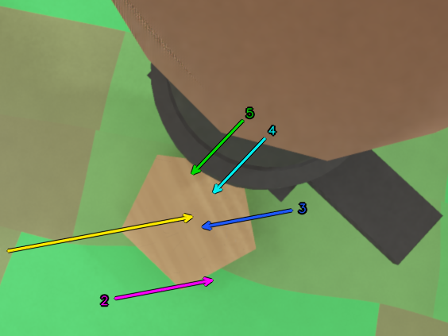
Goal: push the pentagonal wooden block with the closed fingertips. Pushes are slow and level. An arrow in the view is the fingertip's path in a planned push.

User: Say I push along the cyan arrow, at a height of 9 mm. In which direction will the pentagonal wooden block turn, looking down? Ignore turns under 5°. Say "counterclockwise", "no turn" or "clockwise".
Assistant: no turn
